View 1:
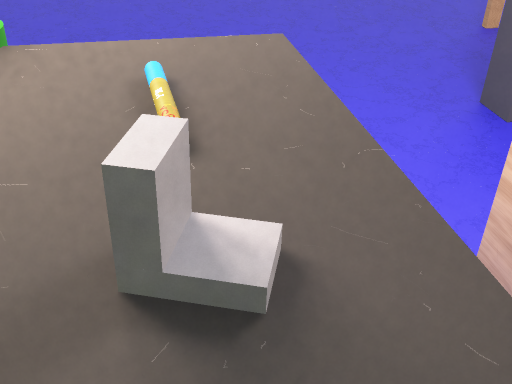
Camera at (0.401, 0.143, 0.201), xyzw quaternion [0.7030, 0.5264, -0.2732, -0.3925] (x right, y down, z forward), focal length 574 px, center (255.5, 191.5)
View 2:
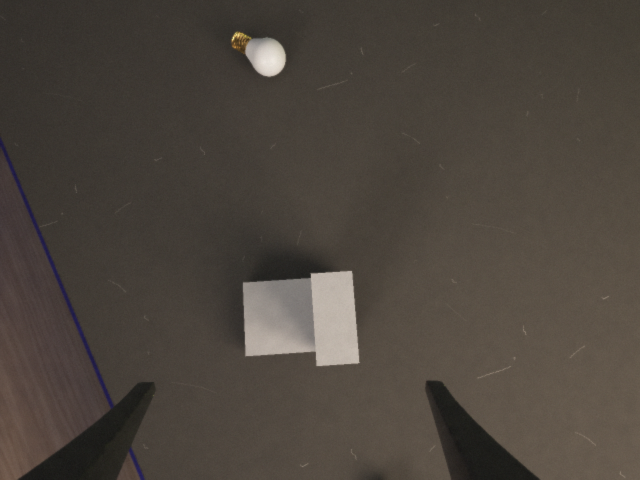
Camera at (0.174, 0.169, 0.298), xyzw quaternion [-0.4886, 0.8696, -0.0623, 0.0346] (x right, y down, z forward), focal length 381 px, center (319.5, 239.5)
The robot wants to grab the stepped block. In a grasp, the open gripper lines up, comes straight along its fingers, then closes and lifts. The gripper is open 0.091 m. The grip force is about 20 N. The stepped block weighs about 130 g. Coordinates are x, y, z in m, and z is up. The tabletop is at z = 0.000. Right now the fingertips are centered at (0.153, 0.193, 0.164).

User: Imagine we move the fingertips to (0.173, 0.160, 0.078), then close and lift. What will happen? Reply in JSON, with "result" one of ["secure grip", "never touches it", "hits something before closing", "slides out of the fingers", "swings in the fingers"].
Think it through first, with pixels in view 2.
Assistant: Open fingertips: (255, 288) and (414, 287)
Their height above the table: 0.078 m
Way in: clear.
Between the pads: nothing. They close 0.003 m short of it.
Answer: {"result": "never touches it"}
